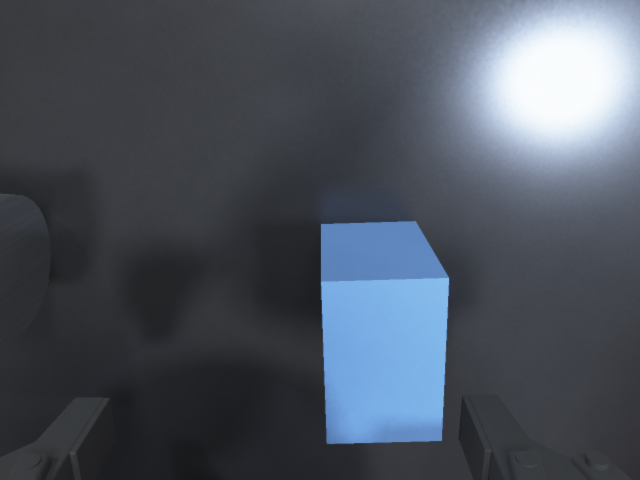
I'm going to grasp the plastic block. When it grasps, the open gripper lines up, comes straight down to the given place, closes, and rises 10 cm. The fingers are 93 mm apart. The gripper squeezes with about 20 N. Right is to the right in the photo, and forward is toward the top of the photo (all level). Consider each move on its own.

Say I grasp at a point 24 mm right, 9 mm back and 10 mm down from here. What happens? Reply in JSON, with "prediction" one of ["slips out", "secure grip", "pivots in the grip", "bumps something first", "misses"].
{"prediction": "misses"}

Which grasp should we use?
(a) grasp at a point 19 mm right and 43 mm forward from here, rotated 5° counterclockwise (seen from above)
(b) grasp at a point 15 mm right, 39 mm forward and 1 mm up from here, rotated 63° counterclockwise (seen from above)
(a)

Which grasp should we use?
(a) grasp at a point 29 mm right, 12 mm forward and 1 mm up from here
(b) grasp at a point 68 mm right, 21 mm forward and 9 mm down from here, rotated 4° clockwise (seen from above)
(a)

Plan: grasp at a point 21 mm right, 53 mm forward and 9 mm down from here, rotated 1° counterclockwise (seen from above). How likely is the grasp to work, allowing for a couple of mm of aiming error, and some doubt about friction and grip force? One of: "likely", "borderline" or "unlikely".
borderline

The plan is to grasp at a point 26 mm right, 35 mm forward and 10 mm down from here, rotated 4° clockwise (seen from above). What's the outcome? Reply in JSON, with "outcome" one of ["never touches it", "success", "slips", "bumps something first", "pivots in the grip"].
{"outcome": "success"}

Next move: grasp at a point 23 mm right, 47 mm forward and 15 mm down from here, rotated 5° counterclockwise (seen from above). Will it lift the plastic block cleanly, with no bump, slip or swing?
Yes.

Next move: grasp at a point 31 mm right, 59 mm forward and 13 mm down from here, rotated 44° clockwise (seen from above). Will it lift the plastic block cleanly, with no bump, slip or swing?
No

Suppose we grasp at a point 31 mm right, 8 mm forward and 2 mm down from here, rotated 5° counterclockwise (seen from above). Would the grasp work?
Yes

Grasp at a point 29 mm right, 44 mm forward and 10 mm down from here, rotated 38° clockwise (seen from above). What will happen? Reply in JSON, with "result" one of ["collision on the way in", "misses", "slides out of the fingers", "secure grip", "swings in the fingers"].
{"result": "slides out of the fingers"}

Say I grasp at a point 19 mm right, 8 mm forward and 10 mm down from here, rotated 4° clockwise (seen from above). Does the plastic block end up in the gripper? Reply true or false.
true
